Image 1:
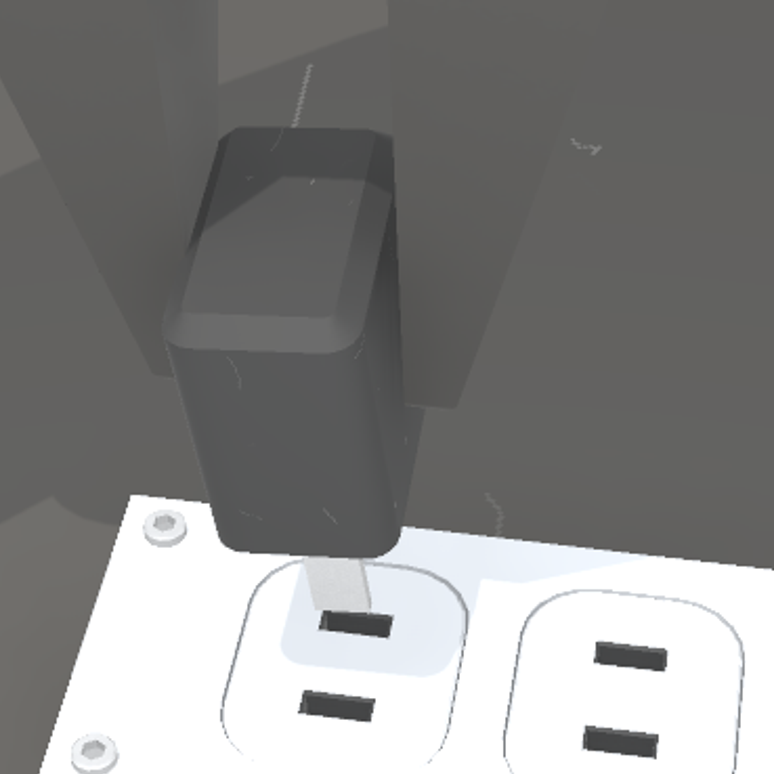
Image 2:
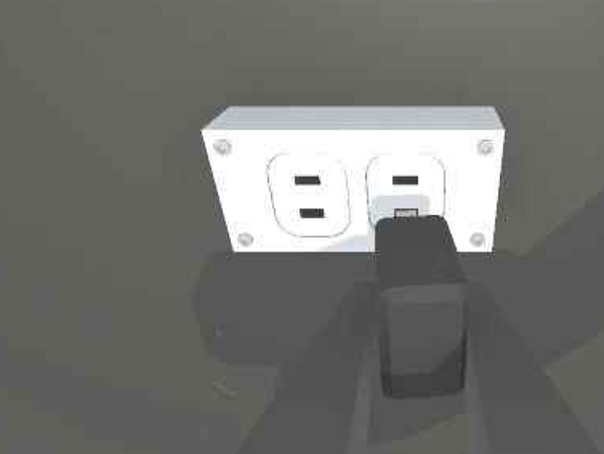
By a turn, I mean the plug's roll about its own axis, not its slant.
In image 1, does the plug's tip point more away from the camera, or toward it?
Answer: Away
